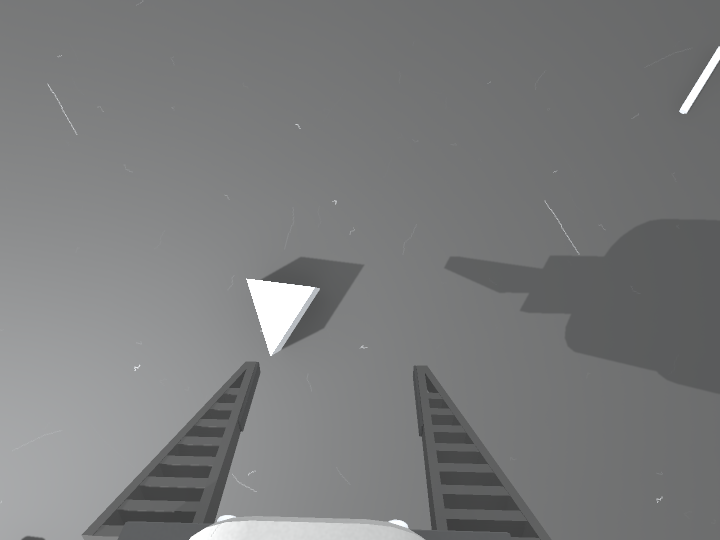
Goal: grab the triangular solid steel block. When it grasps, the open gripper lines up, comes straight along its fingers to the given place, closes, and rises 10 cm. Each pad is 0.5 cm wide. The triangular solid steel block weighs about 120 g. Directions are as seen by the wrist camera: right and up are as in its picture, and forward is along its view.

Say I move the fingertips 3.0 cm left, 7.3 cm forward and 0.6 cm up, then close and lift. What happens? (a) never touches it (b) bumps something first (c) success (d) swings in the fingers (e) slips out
c
